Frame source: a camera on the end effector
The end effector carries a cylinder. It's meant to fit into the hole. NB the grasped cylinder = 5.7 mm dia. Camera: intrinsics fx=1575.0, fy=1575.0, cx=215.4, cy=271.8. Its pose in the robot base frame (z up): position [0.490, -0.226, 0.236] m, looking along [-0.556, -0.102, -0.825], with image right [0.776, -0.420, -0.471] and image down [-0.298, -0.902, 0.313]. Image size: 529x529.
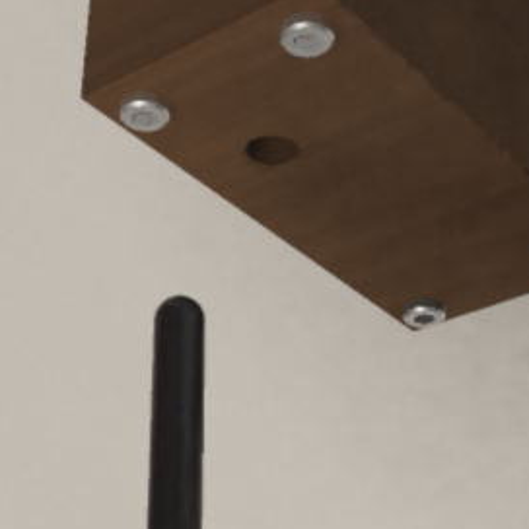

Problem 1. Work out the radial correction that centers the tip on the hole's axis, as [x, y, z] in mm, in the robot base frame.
[1.4, -9.9, -10.1]

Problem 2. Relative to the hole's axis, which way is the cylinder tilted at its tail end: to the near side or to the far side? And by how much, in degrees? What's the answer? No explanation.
1° to the far side

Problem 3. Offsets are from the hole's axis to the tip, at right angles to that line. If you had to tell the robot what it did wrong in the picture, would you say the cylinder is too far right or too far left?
I'd say it's too far left.

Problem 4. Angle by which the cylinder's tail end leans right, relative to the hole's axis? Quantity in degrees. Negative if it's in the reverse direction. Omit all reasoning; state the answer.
+1

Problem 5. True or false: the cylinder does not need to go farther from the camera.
False

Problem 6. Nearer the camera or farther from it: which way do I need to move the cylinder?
Farther from it.

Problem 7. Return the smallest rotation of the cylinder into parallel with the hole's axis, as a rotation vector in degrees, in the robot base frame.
[-1, 0, 0]

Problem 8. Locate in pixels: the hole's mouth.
(271,153)

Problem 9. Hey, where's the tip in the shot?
(180,298)

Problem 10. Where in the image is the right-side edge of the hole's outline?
(298,154)

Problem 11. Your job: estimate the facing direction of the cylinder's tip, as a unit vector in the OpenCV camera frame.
[0.01, -0.87, 0.49]

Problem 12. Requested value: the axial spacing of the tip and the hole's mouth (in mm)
26.6

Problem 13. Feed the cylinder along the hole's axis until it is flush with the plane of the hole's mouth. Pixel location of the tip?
(189,102)

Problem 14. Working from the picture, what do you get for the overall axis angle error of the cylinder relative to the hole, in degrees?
1
